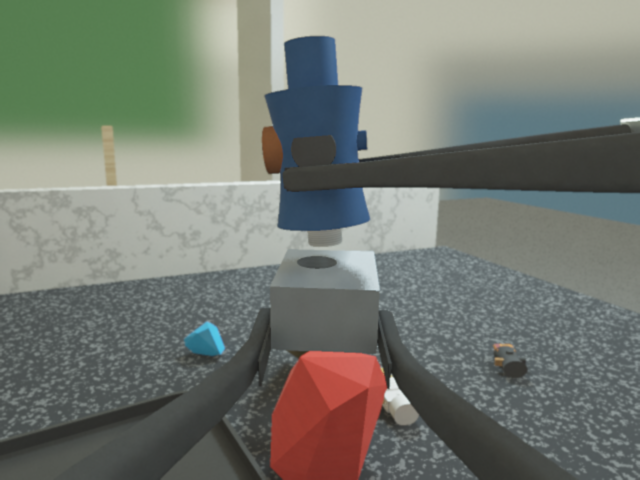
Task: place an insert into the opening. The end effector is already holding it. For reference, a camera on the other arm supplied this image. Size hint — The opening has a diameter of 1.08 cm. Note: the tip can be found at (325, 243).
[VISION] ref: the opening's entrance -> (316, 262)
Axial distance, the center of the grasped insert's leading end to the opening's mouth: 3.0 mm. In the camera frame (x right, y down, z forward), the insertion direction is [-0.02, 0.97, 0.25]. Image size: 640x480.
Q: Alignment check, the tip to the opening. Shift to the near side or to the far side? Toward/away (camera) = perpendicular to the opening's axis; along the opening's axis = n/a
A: near side
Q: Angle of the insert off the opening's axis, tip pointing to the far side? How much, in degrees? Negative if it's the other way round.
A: -4
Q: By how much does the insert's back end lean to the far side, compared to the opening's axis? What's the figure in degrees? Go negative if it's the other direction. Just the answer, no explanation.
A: 4
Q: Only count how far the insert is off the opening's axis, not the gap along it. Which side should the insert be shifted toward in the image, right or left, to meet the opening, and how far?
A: Left, 2.3 mm
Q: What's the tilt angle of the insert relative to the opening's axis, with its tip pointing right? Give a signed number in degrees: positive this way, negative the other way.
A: 5
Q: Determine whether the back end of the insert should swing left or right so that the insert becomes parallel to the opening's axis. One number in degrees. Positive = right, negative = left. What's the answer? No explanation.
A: 5
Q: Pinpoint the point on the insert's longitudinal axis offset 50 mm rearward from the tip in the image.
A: (310, 56)
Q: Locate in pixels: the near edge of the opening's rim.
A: (316, 268)
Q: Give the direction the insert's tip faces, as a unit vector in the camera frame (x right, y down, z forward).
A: [0.08, 0.98, 0.18]
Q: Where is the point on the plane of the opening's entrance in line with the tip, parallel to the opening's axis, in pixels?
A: (325, 253)
